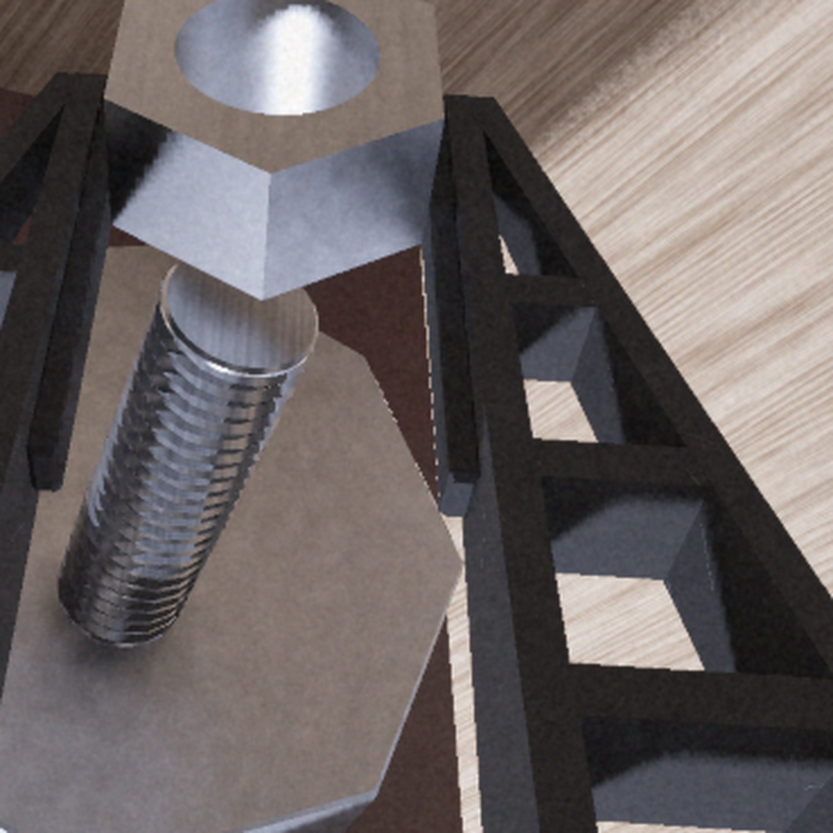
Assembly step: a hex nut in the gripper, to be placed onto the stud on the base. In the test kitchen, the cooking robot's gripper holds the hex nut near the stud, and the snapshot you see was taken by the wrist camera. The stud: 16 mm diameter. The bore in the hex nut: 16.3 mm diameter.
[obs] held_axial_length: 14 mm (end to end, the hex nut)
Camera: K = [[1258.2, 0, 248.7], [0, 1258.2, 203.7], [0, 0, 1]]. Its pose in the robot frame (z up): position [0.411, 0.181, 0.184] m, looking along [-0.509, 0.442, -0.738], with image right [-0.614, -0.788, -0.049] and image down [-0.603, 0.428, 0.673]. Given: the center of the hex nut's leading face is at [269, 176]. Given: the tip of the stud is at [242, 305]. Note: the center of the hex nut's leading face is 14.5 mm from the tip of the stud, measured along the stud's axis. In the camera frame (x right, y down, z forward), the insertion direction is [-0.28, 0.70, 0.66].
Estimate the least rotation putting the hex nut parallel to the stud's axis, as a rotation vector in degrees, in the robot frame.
[1, 1, -15]

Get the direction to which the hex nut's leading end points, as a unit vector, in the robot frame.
[-0.77, 0.64, -0.02]

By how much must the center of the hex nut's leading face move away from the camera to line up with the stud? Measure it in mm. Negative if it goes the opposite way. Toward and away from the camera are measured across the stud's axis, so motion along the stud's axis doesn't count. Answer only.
-1.5

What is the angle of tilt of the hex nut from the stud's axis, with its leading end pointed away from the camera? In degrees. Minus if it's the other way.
4

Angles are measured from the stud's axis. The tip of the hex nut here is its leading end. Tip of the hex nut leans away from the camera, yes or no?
Yes

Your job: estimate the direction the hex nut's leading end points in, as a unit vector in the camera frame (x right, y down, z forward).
[-0.03, 0.73, 0.69]

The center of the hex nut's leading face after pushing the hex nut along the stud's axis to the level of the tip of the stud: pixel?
[224, 285]

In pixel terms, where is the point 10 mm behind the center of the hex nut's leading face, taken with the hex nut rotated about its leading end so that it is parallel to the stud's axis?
[305, 88]

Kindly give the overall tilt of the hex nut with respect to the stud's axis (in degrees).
15 degrees
